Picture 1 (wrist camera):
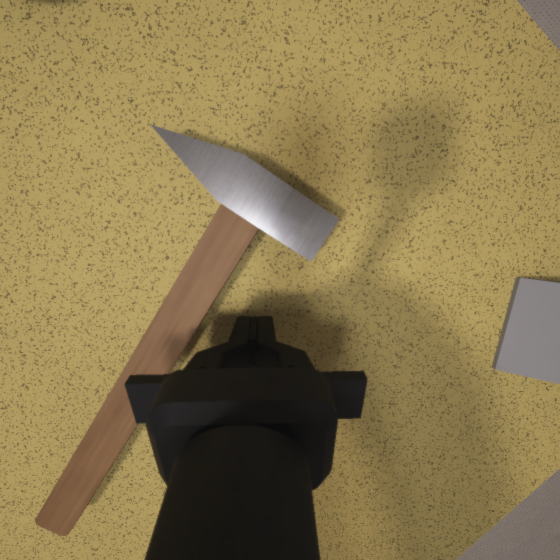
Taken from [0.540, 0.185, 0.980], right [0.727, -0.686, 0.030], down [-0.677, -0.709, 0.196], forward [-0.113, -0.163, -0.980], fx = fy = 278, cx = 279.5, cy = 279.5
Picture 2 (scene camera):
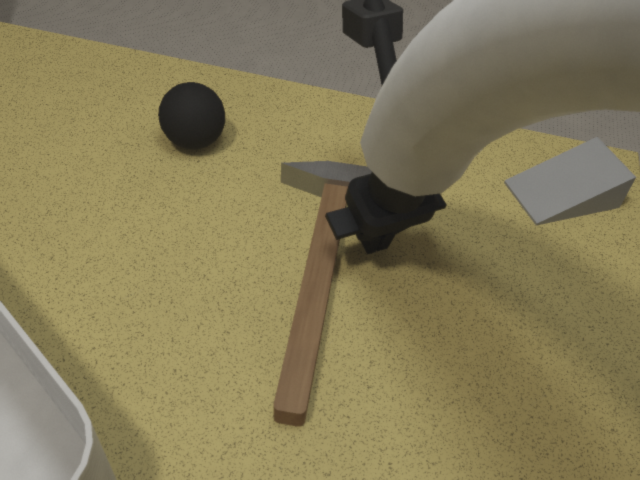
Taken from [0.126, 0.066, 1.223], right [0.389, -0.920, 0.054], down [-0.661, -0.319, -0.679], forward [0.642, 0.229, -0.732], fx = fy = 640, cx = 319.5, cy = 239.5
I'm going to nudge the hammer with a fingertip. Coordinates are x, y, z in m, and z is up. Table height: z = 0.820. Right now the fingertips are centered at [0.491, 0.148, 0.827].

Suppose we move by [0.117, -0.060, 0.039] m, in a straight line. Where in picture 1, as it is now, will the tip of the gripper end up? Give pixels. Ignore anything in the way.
[540, 281]

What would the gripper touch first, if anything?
Nothing
